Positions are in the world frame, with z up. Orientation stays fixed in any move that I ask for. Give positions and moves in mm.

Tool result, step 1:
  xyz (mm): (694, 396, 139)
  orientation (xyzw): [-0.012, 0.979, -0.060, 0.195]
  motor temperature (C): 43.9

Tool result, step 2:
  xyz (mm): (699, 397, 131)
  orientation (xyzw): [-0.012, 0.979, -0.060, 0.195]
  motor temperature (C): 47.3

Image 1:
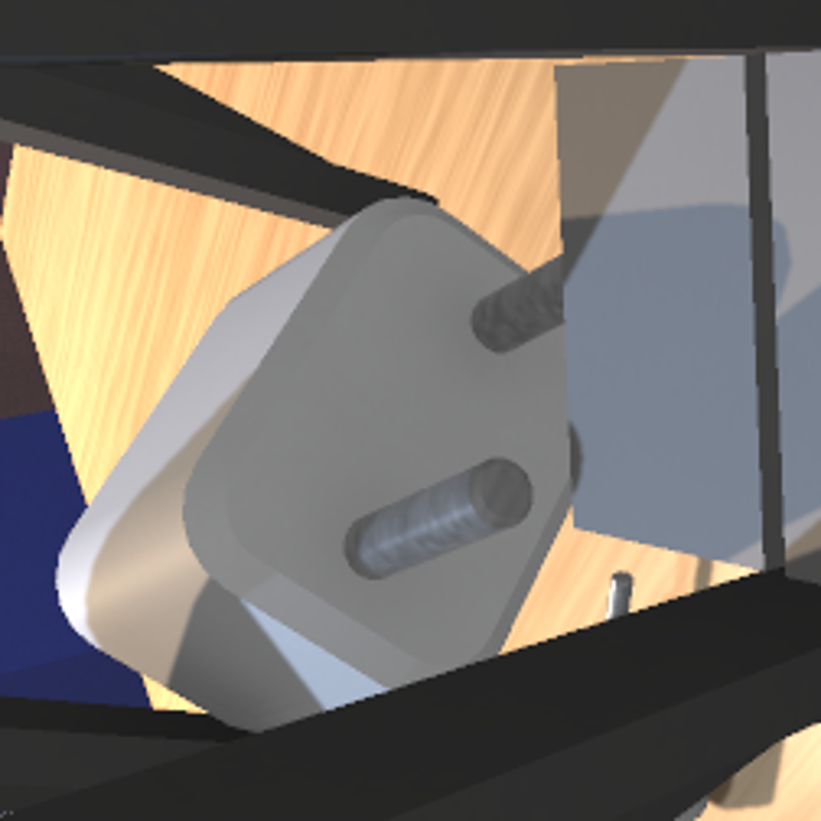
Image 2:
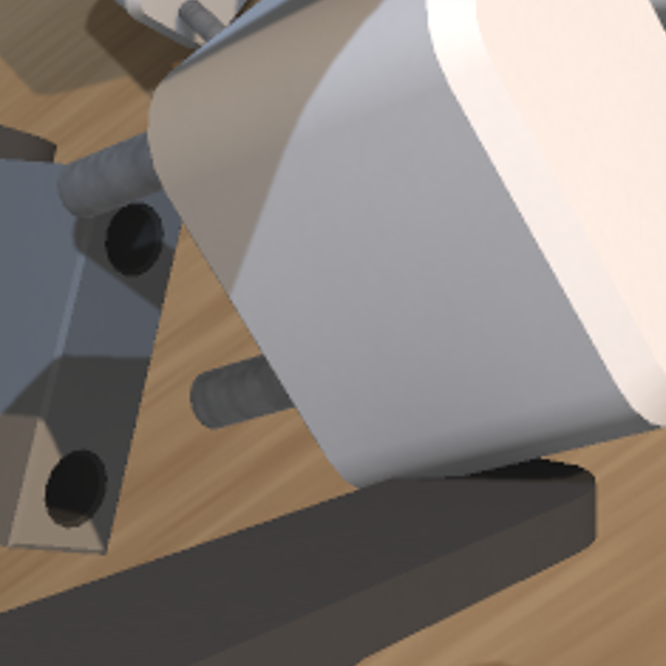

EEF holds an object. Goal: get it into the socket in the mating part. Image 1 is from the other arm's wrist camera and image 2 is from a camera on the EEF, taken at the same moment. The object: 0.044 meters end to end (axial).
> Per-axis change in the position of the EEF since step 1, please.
(5, 1, -8)
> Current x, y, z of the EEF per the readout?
(699, 397, 131)
